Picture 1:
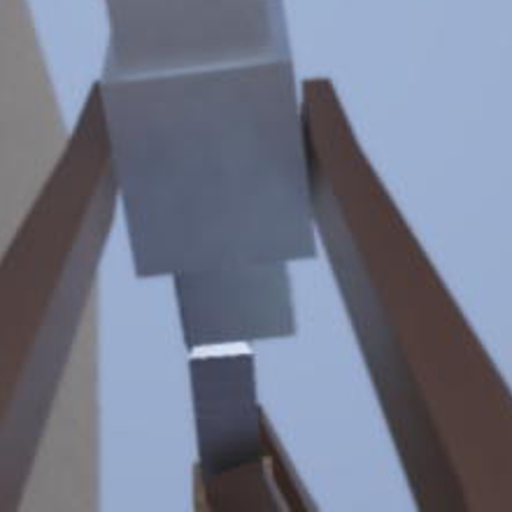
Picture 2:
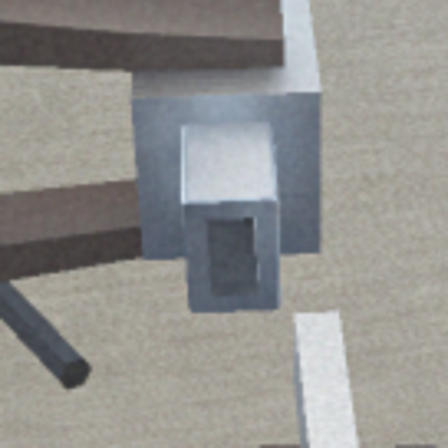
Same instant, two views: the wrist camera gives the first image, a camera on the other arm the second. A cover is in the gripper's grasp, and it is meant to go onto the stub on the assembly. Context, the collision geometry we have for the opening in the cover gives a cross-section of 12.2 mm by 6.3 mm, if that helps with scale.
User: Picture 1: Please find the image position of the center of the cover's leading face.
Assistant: [240, 317]

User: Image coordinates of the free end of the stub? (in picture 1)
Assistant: [219, 338]

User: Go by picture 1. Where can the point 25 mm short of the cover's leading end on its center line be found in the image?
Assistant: [220, 185]

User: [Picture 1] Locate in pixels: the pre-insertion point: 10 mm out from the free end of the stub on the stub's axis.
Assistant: [215, 291]

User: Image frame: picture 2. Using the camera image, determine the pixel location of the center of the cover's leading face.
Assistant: [232, 257]

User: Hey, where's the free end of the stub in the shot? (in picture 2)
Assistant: [314, 339]

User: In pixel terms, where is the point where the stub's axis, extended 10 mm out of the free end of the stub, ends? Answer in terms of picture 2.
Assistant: [308, 288]

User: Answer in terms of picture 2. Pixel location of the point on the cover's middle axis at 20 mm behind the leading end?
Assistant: [229, 174]

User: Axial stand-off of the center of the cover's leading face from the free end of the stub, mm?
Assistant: 12 mm

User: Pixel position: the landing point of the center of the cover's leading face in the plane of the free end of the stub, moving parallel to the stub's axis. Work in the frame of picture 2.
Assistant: [236, 318]

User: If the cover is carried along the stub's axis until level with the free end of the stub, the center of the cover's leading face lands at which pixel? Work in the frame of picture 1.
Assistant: [245, 376]

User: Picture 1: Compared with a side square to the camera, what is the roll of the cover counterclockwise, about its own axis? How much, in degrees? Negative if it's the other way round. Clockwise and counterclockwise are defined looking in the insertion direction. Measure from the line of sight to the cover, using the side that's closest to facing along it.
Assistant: -4.1

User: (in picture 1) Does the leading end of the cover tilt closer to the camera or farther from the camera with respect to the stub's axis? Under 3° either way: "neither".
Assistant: neither

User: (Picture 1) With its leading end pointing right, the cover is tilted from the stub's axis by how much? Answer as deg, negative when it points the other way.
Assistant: 3.4

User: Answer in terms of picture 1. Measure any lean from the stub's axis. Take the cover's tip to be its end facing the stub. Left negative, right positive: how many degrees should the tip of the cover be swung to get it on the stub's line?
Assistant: -3.4°

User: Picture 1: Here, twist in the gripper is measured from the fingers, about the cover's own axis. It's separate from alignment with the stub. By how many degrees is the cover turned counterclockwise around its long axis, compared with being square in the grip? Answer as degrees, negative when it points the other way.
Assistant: 0.0

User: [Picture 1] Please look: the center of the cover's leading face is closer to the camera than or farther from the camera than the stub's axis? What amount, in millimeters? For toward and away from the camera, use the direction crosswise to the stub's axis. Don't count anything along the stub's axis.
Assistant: 10 mm closer

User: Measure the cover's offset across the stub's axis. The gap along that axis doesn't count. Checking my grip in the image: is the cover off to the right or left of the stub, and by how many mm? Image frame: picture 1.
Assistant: Right, 4 mm

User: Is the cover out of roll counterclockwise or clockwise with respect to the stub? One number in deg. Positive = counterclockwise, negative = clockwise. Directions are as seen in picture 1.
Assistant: -1.1

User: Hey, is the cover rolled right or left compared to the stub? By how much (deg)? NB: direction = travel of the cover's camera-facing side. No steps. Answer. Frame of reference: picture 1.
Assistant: 1.1° left

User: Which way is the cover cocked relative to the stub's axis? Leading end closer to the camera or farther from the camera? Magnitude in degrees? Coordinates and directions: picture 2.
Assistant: 3.4° closer

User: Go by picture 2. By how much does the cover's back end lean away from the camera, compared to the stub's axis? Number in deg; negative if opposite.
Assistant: 3.4

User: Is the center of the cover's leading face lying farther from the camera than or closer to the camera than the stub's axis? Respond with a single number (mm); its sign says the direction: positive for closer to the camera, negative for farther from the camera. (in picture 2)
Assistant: 5

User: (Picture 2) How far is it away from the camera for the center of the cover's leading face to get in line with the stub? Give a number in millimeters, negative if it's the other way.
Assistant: 5
